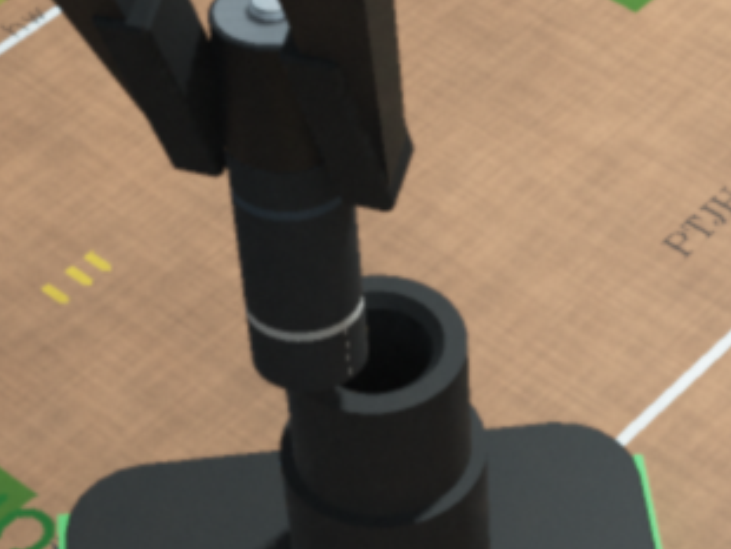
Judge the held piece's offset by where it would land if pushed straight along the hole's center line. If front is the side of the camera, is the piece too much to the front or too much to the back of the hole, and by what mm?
Too much to the front, 6.7 mm.
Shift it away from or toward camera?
Away
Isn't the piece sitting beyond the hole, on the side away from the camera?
No
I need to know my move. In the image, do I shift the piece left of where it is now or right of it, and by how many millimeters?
Right of it, 8.1 mm
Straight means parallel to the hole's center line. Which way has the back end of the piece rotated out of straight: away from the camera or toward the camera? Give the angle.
Away from the camera, 5°
